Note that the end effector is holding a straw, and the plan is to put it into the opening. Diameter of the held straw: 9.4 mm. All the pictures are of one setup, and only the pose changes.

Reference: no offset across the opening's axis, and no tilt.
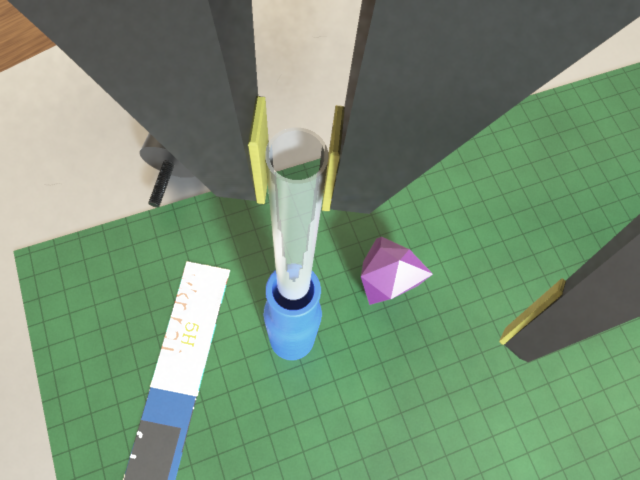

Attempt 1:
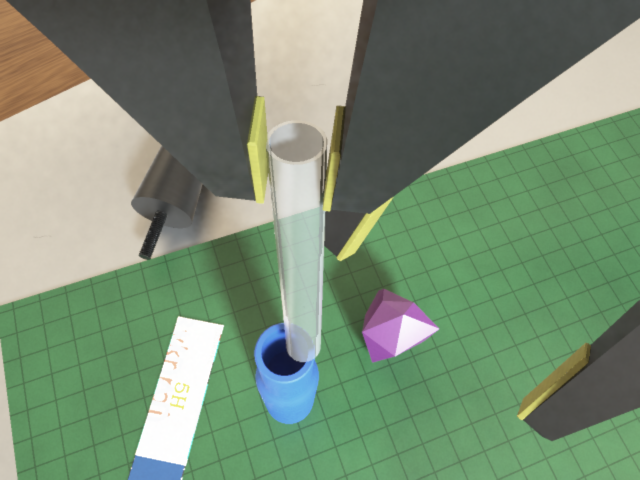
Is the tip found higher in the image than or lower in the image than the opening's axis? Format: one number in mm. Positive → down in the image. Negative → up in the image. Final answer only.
-2
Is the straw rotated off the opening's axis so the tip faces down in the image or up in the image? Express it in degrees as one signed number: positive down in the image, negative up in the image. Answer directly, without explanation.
10
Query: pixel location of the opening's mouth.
[284, 352]
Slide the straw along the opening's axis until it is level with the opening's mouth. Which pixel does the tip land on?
[303, 346]
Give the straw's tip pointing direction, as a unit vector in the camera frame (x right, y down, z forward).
[-0.01, 0.57, 0.82]

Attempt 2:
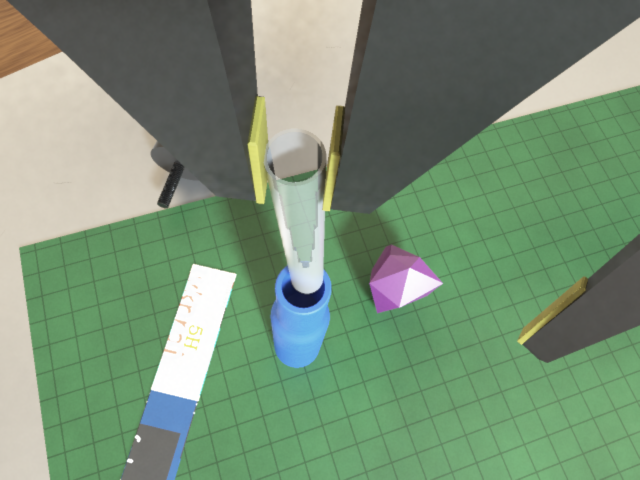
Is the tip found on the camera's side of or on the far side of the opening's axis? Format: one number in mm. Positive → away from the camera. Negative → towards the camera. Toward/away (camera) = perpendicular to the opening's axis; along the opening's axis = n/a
2
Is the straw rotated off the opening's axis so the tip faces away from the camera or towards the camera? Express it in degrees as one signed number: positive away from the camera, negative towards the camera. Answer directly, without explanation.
4
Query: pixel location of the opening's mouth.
[303, 286]
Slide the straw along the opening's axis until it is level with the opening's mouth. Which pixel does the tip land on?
[306, 281]
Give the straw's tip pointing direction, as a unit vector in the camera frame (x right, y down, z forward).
[0.00, 0.30, 0.95]
